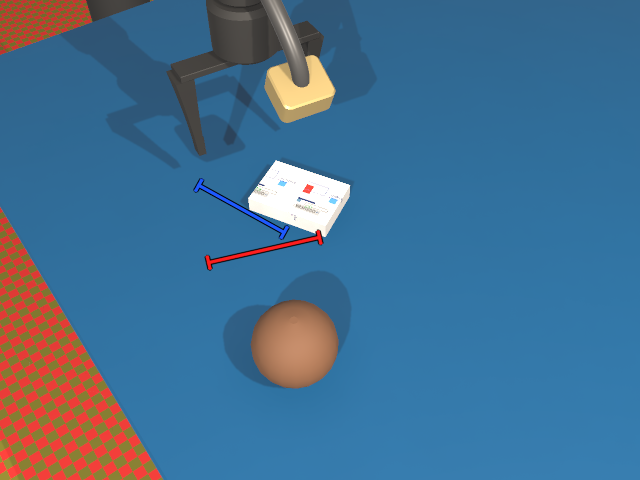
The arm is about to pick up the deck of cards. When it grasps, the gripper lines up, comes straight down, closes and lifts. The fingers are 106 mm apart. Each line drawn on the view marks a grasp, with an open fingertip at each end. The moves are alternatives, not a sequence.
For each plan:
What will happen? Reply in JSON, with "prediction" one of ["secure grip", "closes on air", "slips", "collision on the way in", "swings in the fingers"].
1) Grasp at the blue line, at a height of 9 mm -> {"prediction": "closes on air"}
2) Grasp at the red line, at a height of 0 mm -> {"prediction": "collision on the way in"}
